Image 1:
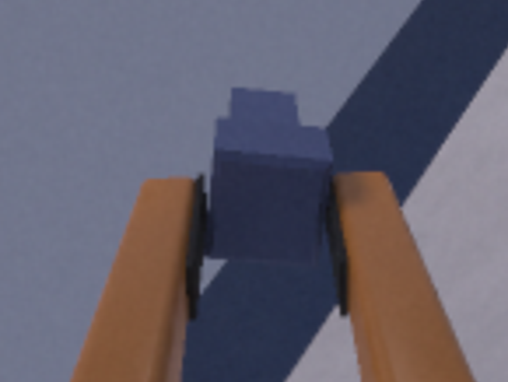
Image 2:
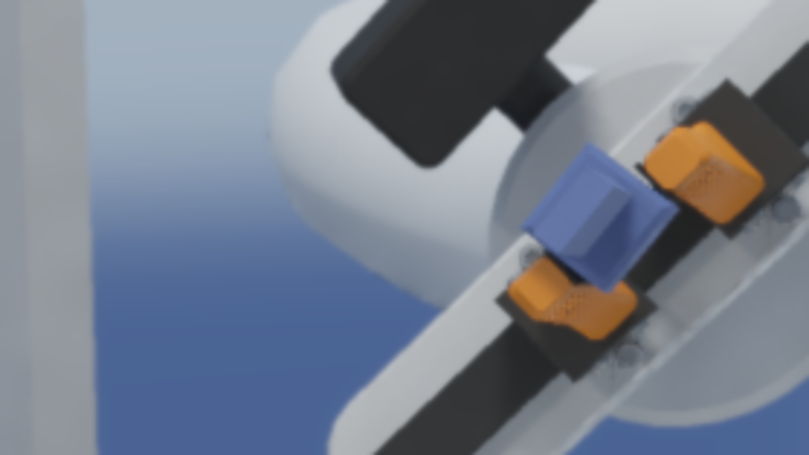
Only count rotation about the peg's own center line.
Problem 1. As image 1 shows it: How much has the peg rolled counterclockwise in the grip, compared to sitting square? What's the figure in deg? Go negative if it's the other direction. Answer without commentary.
-8
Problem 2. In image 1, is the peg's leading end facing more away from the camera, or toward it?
away
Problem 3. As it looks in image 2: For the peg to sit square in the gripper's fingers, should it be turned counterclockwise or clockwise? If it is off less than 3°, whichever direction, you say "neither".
clockwise
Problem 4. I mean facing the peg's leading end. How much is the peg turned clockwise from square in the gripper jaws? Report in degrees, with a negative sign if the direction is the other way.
-8
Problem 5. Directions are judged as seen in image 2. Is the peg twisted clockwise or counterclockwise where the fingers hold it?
counterclockwise
